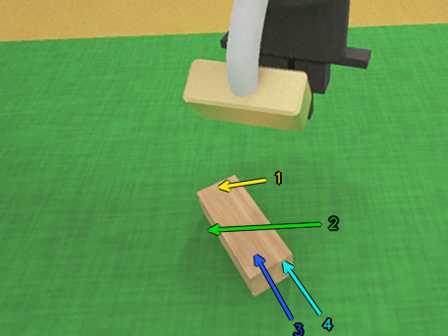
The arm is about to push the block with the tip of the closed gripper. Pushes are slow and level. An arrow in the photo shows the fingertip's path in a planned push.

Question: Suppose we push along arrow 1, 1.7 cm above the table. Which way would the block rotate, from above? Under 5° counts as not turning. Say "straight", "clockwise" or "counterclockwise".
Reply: counterclockwise
